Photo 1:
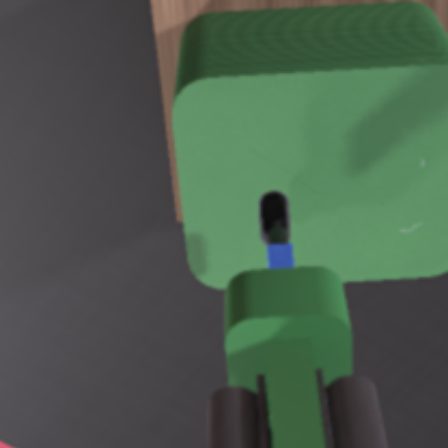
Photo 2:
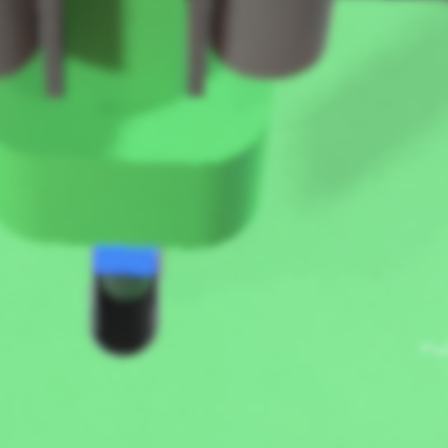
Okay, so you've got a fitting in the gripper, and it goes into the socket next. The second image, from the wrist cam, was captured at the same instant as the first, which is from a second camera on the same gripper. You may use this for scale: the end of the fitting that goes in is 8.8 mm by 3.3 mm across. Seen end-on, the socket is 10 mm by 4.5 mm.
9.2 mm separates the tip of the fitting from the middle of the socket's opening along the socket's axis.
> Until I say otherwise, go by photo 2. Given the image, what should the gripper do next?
It's lined up and straight, so slide it straight in.
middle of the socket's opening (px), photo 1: (274, 219)
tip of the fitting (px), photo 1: (278, 249)
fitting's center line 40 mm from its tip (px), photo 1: (293, 416)
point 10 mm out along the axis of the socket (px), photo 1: (277, 250)
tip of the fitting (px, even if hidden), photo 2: (127, 241)
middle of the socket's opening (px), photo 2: (125, 289)
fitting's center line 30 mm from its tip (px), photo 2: (126, 20)
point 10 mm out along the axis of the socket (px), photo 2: (125, 231)
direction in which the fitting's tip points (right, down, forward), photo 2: [0.00, 0.39, 0.92]
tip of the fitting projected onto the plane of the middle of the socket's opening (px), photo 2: (127, 293)
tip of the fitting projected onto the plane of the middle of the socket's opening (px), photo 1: (275, 221)
